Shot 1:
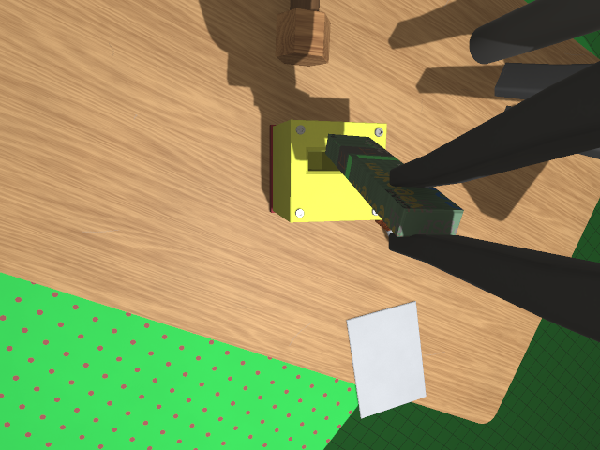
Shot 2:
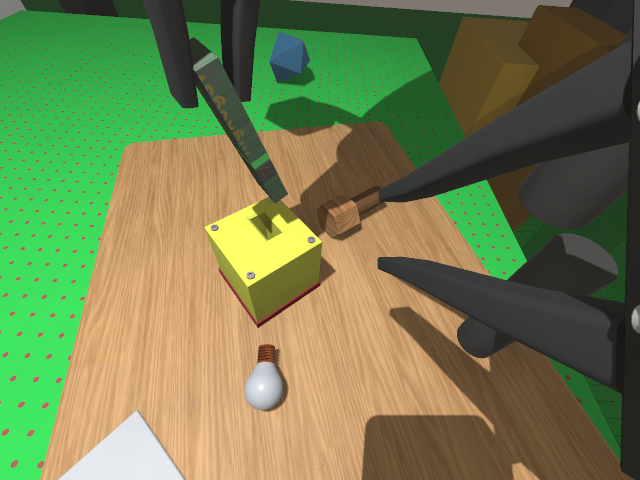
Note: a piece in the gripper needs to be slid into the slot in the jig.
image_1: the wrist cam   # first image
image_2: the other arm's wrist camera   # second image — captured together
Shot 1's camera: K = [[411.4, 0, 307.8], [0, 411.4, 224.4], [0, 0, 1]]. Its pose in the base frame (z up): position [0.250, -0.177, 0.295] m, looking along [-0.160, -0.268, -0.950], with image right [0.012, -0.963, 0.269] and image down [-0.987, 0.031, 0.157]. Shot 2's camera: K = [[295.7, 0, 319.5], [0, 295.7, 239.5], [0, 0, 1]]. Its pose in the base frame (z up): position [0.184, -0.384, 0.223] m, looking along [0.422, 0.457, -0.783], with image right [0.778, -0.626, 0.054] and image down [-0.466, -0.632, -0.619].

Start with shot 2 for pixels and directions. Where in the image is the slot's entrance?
[265, 224]

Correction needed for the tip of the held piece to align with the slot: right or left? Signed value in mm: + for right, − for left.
-7.7

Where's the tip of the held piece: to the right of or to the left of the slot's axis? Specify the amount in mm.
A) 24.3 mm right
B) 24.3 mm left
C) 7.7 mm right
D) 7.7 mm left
C

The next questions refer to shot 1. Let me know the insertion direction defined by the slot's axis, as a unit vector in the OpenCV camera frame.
[-0.27, -0.16, 0.95]

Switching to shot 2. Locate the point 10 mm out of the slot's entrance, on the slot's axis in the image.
[264, 214]

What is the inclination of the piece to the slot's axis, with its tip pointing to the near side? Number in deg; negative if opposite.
-8

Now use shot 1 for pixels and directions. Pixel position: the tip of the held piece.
[346, 144]

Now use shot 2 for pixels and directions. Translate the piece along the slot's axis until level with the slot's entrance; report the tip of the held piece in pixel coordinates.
[275, 219]

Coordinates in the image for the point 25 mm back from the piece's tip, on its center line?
[258, 163]

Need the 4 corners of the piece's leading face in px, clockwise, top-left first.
[259, 184], [270, 176], [286, 194], [276, 202]

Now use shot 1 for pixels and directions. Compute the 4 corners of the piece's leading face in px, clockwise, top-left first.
[329, 134], [367, 137], [363, 153], [326, 151]

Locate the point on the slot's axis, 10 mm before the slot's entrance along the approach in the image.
[334, 161]

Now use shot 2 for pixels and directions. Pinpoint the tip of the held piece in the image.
[273, 189]

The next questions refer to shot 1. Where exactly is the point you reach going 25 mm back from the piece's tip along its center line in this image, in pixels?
[363, 160]

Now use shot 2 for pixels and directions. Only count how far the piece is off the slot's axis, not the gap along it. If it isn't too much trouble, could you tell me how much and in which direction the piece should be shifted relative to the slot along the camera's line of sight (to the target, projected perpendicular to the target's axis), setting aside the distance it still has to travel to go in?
4.0 mm toward the camera

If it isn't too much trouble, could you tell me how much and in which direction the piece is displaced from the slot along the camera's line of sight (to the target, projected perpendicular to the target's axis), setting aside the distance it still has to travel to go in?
4.0 mm away from the camera

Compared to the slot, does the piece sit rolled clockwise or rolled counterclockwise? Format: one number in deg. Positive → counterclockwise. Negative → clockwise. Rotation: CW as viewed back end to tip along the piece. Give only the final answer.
-2

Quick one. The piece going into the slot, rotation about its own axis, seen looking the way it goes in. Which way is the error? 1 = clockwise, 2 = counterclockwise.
1

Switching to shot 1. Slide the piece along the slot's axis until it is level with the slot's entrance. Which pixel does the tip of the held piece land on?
[329, 146]

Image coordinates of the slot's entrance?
[328, 160]

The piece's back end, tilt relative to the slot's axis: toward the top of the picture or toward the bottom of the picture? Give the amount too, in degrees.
18° down
